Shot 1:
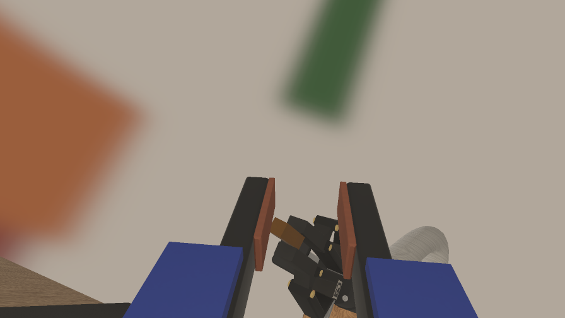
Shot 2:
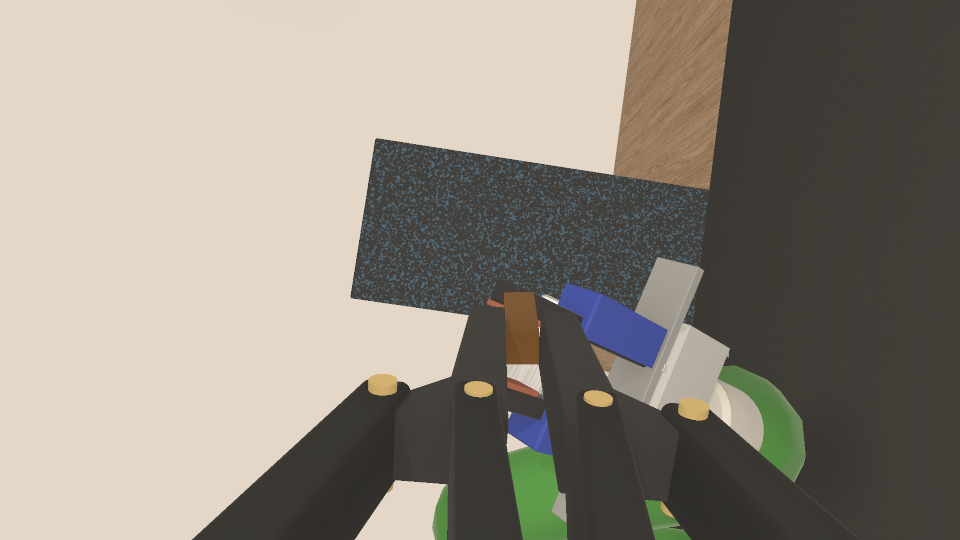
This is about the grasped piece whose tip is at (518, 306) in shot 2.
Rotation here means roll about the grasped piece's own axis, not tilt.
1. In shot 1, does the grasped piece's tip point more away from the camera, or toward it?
toward
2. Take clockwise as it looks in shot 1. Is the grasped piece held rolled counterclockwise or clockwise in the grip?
clockwise
